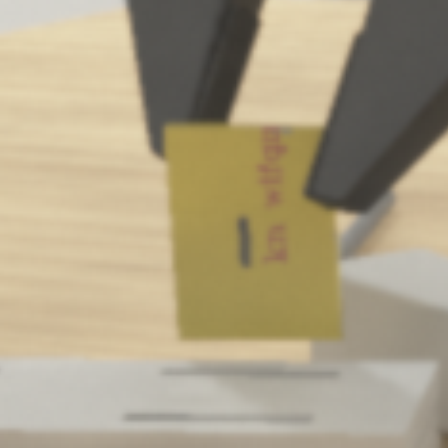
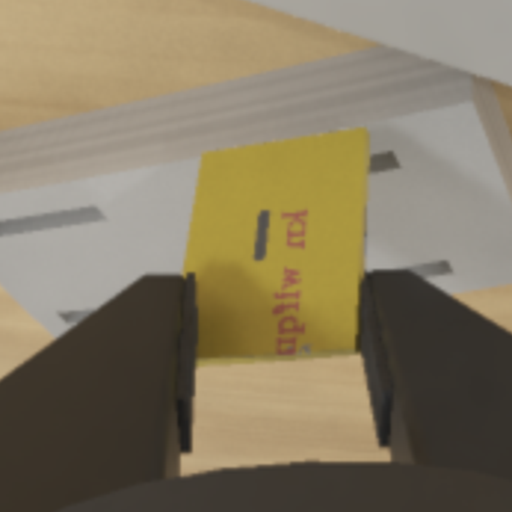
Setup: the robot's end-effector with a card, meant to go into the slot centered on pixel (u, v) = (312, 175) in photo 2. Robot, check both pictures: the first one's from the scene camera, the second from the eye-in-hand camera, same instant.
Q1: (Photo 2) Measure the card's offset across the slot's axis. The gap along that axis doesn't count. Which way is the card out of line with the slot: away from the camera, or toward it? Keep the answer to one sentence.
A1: It is out of line toward the camera.

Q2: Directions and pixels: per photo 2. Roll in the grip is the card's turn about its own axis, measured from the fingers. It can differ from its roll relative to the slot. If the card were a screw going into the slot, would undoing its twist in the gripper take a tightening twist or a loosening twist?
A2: It would take a tightening twist of 22.4 degrees.

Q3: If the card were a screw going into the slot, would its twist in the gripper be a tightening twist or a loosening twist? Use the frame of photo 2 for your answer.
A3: It would be a loosening twist of 22.4 degrees.

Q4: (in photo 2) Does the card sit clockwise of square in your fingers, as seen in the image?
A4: No

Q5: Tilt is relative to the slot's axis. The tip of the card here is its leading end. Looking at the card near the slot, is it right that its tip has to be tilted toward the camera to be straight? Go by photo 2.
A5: No

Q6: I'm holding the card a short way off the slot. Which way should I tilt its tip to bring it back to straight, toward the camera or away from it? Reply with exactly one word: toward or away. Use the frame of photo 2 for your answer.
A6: away

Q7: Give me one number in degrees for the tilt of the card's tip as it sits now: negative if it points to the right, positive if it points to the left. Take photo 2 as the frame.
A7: +2.0°

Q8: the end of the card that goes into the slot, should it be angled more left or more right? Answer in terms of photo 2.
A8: right

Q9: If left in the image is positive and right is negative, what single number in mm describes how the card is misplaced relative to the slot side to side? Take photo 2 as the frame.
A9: +4.6 mm
